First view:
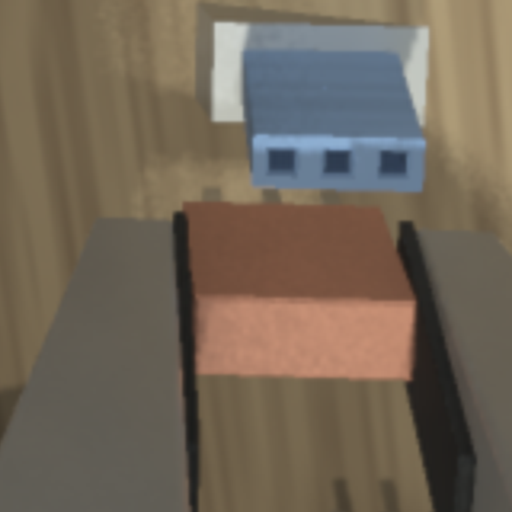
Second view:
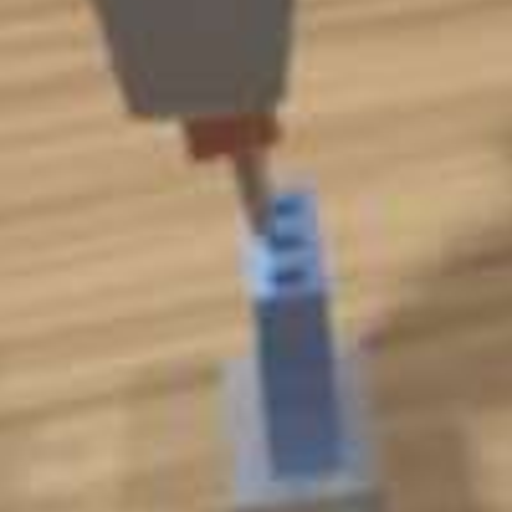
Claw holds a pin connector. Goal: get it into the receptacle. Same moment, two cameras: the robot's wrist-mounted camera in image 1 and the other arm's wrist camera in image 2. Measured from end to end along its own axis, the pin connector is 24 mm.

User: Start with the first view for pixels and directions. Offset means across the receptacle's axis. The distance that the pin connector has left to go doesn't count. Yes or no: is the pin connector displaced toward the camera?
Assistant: Yes
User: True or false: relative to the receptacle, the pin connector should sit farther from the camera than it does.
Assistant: True
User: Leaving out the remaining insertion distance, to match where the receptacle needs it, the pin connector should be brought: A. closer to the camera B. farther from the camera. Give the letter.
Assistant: B
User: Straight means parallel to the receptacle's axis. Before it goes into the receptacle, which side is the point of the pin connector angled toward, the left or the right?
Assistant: It's angled toward the left.
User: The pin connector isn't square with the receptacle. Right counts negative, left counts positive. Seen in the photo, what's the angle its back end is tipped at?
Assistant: -3°
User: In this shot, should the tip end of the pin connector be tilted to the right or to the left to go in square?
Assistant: It should be tilted to the right.
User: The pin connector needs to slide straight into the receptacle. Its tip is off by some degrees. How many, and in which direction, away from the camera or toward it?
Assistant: 9 degrees, away from the camera.
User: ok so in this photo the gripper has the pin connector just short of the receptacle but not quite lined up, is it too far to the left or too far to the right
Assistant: too far to the left
